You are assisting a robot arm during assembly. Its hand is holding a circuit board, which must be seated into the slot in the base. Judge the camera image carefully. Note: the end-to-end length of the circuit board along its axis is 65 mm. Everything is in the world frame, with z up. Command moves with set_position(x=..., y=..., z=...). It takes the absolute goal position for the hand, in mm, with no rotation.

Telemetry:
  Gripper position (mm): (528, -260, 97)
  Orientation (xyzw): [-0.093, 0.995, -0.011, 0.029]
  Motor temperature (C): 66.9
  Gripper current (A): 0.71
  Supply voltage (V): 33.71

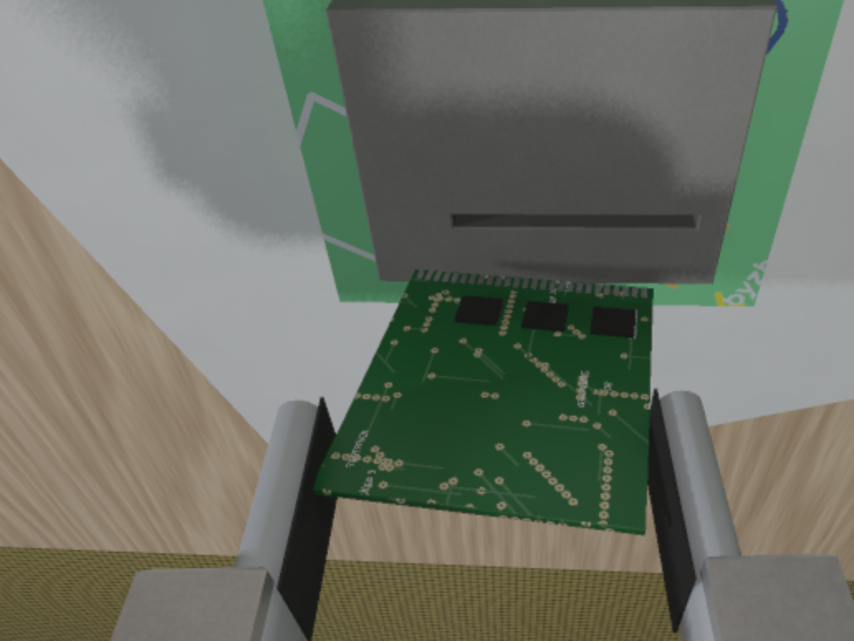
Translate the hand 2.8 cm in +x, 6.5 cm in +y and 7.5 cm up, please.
set_position(x=556, y=-195, z=172)
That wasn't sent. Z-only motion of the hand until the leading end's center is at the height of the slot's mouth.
set_position(x=528, y=-260, z=85)
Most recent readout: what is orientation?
[-0.093, 0.995, -0.011, 0.029]
